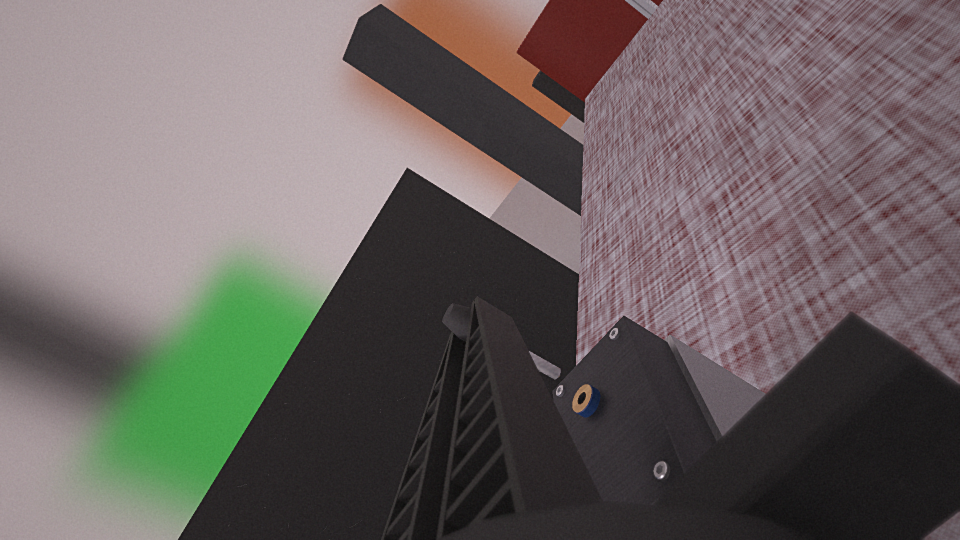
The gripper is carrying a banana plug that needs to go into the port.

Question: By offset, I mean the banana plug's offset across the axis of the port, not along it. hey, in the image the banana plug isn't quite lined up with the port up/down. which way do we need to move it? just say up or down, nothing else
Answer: down
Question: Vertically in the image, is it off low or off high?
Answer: High
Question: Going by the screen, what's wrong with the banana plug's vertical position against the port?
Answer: It's high
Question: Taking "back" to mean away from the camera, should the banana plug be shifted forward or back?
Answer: forward
